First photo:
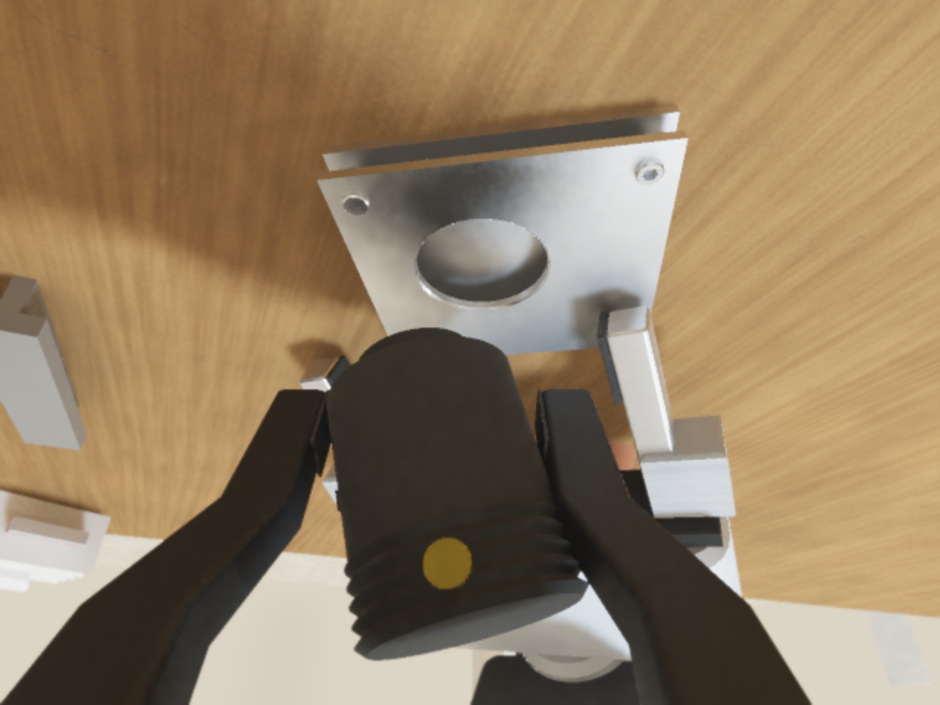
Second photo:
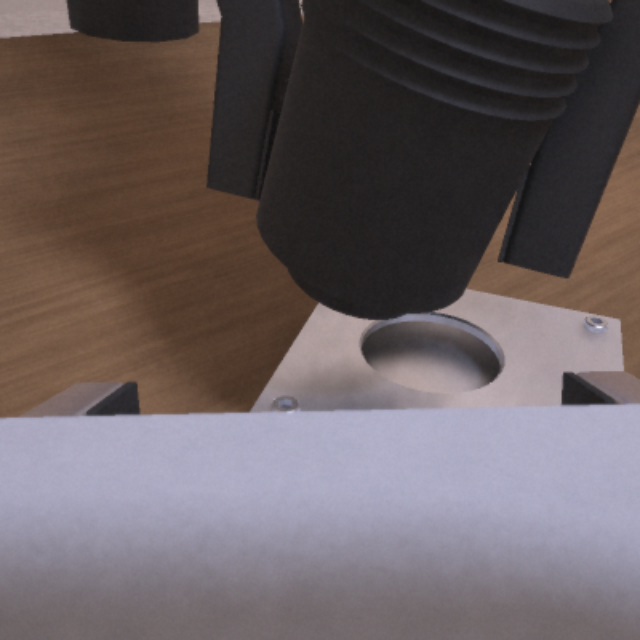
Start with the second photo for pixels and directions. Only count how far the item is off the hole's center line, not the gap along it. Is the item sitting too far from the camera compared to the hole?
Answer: No
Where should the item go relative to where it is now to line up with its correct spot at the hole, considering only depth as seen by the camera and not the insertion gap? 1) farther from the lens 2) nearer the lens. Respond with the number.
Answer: 1
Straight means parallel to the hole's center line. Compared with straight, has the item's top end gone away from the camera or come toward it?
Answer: Toward
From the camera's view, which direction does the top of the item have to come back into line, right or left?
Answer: Left
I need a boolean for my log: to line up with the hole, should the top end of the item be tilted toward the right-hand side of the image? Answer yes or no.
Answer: no
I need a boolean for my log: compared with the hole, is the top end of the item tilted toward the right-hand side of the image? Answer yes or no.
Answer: yes
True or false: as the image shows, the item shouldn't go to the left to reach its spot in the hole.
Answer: True
